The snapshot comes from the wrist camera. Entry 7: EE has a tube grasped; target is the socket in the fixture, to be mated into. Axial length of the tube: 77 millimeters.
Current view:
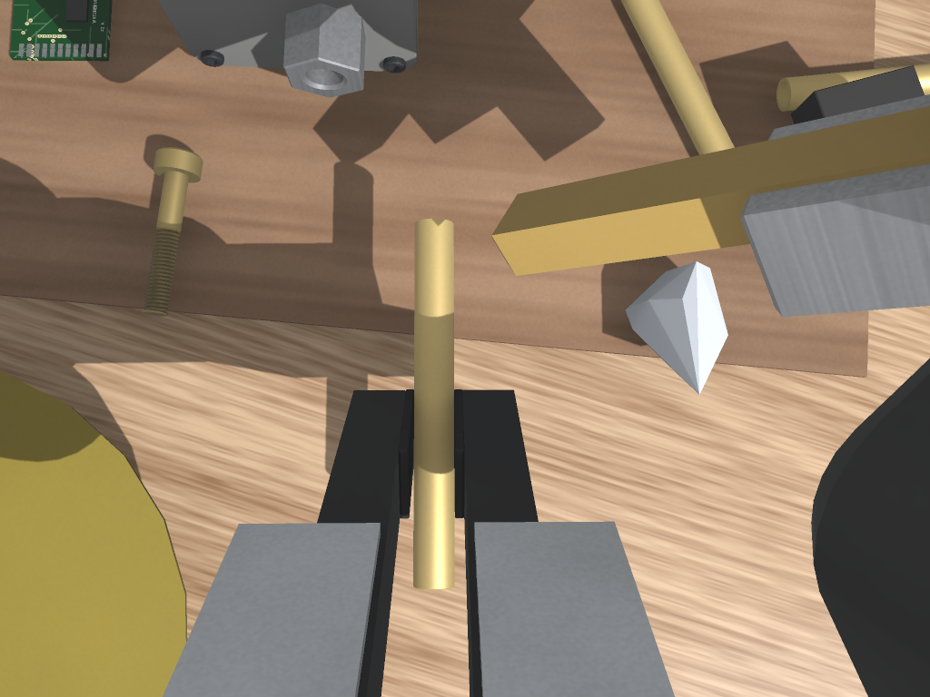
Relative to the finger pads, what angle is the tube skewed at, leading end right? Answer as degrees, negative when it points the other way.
0
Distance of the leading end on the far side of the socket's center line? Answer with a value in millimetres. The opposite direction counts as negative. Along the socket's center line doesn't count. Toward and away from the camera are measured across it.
-7
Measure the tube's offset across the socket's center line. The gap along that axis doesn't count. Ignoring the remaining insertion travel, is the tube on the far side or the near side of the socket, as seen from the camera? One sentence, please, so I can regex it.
It is on the near side.
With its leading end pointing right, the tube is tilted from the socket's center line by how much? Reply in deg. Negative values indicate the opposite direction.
-1
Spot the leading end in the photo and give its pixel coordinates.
(434, 224)
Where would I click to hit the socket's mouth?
(324, 79)
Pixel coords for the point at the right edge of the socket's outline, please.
(343, 81)
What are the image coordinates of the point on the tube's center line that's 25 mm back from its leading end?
(434, 337)
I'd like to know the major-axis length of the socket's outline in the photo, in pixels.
39 px
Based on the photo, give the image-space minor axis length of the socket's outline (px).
17 px
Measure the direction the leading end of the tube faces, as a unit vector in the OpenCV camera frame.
[0.00, -0.99, 0.14]
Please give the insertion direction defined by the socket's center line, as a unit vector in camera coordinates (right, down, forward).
[0.02, -0.99, 0.14]
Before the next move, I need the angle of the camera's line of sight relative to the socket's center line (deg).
64°
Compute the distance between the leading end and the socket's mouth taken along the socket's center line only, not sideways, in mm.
35 mm
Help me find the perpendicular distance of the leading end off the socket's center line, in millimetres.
26 mm
